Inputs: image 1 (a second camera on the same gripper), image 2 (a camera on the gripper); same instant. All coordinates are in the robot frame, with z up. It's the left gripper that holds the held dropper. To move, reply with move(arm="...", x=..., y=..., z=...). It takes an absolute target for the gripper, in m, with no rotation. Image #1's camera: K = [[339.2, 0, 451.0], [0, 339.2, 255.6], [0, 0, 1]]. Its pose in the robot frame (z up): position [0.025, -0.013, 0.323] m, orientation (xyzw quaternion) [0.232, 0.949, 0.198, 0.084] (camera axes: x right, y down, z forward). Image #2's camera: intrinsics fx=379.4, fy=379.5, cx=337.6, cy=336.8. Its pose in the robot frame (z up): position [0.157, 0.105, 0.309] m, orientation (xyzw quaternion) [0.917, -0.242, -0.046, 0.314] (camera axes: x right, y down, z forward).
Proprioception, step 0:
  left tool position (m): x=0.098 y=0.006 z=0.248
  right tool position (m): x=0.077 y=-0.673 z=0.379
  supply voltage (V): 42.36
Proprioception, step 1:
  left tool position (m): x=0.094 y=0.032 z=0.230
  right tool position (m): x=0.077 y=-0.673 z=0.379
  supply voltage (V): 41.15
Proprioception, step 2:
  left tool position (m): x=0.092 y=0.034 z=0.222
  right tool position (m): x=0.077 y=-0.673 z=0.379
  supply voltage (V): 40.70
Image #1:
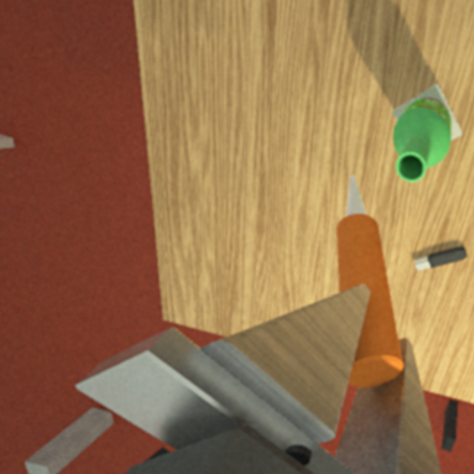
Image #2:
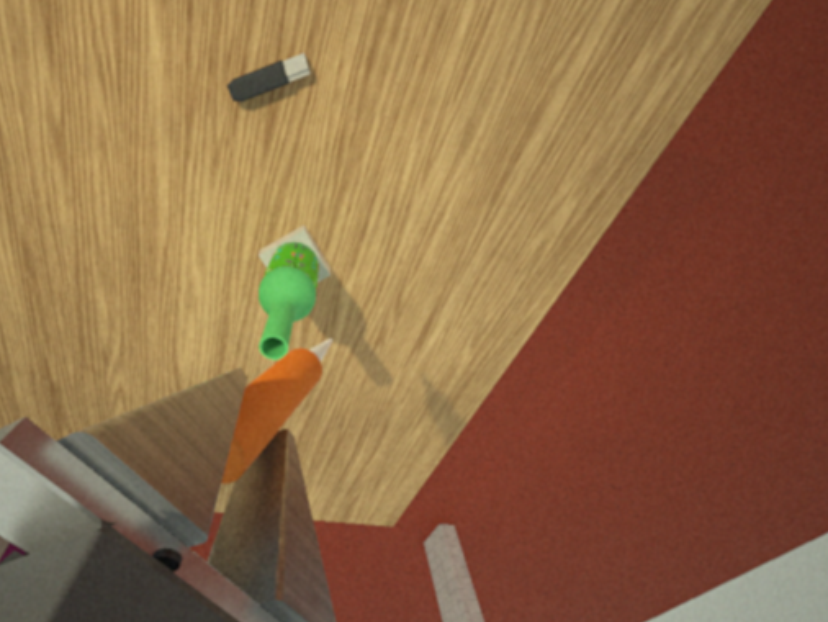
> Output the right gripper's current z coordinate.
0.379 m
